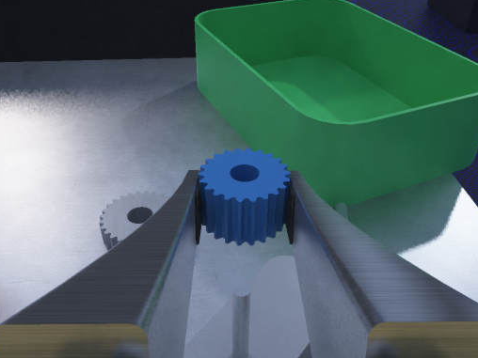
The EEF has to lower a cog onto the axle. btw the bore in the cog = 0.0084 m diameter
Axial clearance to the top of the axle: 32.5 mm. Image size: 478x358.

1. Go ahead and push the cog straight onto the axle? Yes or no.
Yes. It's lined up and straight, so push it straight on.

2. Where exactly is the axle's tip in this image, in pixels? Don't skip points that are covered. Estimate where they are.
[241, 289]

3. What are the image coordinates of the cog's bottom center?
[243, 215]

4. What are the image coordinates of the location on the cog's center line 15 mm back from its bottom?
[244, 175]

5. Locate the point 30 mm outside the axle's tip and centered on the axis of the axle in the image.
[242, 223]

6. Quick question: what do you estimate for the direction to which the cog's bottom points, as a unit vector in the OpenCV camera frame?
[-0.02, 0.80, 0.60]

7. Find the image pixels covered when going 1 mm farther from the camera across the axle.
2.3

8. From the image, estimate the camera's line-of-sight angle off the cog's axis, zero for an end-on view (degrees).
49 degrees

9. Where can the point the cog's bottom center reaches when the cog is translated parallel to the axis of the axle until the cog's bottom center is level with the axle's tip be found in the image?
[242, 287]

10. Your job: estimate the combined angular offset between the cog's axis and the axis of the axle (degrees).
0 degrees
